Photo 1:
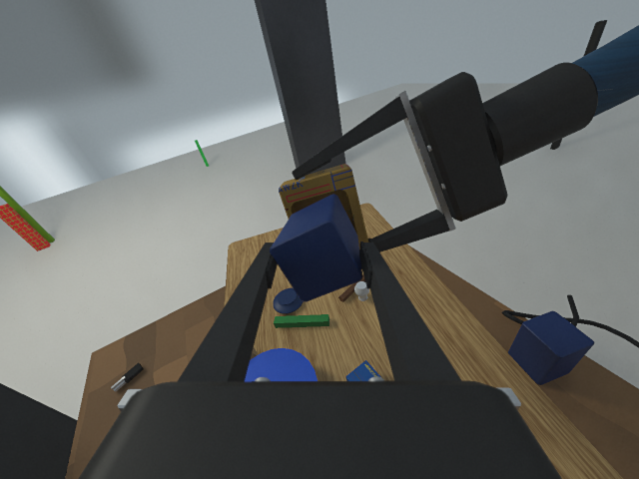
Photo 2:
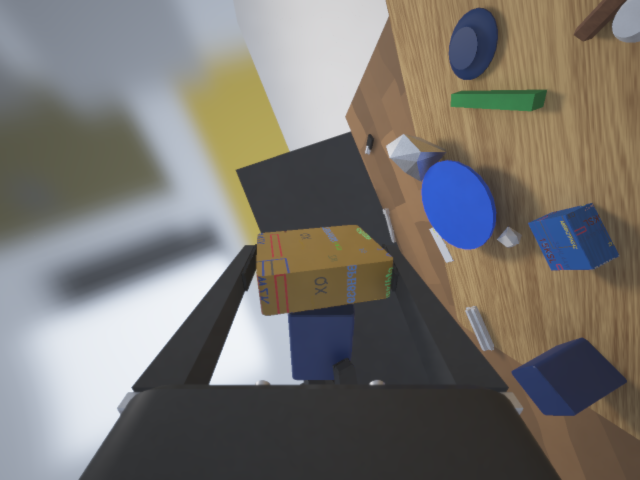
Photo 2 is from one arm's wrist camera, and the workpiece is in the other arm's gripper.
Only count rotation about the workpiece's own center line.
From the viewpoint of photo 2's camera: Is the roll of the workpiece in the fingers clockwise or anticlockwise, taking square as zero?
clockwise

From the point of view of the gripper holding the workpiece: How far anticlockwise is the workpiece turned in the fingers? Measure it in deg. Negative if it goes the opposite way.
+28

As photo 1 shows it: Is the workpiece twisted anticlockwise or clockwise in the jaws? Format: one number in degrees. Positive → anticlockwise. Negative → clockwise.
+28
